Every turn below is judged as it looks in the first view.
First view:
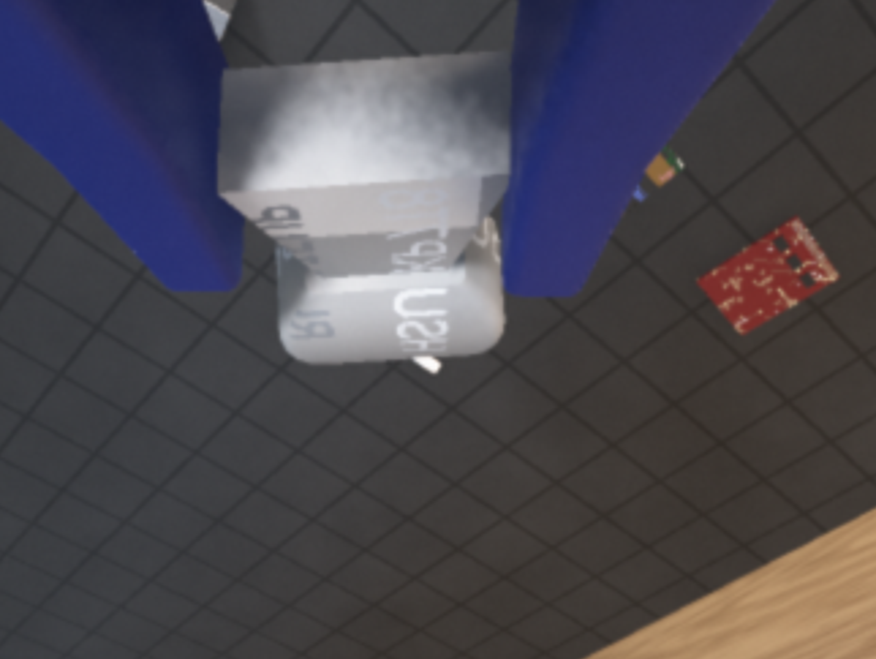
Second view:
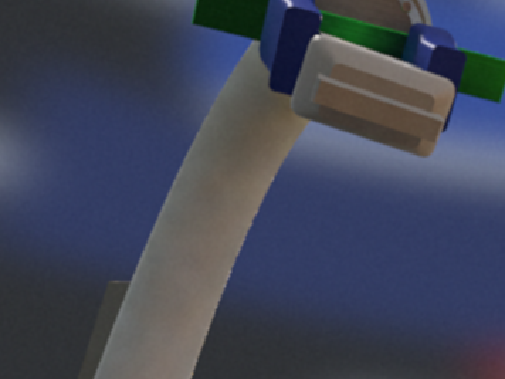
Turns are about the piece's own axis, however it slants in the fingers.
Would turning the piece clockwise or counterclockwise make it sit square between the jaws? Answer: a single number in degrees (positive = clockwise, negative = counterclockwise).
4.7

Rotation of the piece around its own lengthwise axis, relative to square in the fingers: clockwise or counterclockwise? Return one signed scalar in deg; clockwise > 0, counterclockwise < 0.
-4.7

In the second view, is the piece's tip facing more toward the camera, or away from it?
toward
